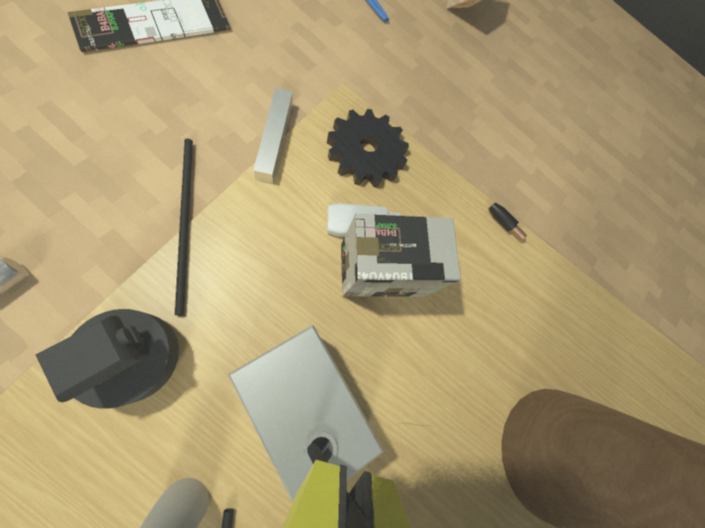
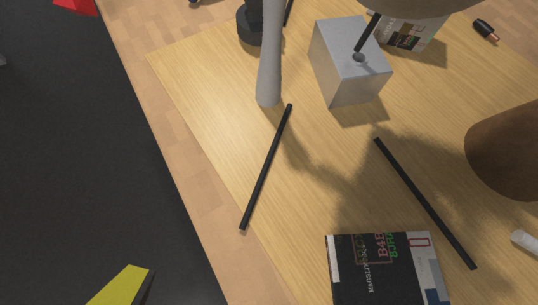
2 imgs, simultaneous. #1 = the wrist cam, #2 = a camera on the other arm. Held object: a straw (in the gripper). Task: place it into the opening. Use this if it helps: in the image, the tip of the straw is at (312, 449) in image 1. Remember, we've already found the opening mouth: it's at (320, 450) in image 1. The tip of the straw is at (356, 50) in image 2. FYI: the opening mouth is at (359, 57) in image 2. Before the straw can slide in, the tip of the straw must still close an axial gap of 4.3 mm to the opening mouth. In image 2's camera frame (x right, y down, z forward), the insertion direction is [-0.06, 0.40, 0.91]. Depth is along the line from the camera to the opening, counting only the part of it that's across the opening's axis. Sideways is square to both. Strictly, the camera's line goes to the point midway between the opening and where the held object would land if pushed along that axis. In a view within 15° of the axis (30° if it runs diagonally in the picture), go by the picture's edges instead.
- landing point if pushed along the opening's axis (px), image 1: (312, 446)
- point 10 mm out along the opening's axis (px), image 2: (364, 46)
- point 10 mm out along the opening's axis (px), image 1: (323, 457)

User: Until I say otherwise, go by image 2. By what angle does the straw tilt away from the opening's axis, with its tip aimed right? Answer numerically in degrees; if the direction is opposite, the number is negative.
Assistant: -5

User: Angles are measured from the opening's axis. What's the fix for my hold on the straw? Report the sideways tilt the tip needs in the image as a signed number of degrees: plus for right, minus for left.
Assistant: 5°
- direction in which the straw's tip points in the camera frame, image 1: [-0.27, 0.26, 0.93]

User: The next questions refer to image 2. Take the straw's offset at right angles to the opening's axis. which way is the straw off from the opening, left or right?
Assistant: left

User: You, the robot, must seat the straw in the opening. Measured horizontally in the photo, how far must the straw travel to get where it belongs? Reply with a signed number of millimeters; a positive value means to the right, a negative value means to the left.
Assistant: +4.0 mm
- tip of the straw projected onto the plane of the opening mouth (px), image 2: (354, 54)
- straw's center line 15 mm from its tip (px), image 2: (366, 33)
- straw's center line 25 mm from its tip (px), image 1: (324, 469)

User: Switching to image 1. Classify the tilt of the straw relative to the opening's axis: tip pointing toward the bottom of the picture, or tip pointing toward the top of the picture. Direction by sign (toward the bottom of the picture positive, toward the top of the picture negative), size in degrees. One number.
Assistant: 0

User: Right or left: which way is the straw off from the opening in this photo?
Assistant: It's off to the left.

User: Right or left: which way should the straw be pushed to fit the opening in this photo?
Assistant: It should be pushed to the right.

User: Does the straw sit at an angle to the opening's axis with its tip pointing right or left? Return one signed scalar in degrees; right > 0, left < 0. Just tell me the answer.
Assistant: -5

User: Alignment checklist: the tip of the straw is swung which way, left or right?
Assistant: left
